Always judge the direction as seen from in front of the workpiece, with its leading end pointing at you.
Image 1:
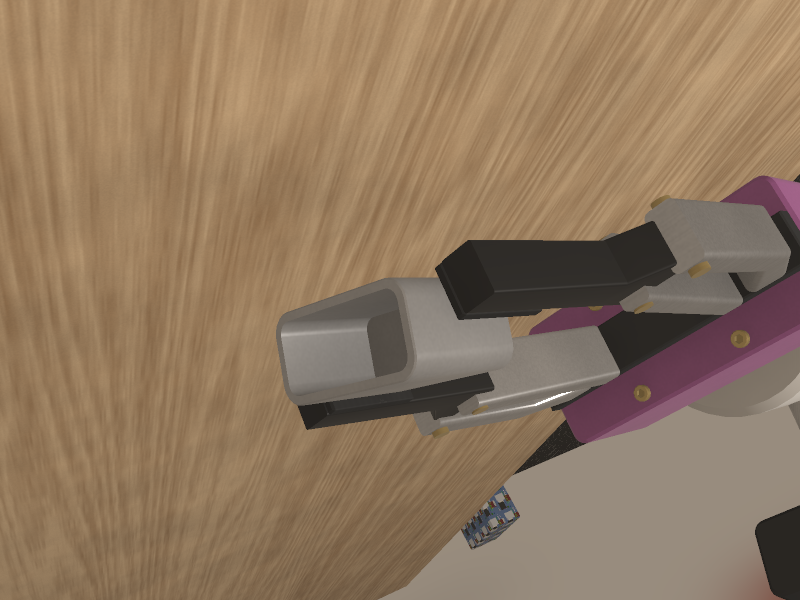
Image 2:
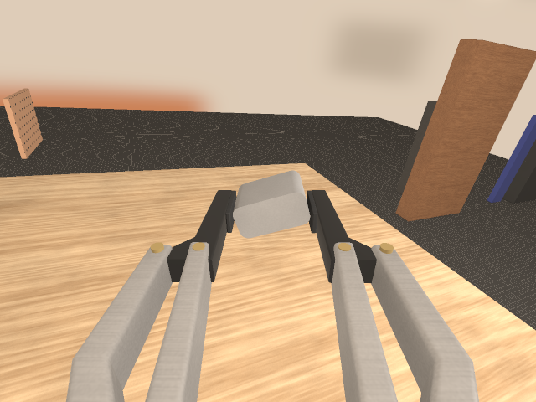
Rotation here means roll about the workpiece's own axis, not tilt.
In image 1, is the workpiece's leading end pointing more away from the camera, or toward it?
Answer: Toward
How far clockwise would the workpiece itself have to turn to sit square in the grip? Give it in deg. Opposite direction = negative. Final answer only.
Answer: -16.9
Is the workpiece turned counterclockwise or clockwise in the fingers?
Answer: Clockwise
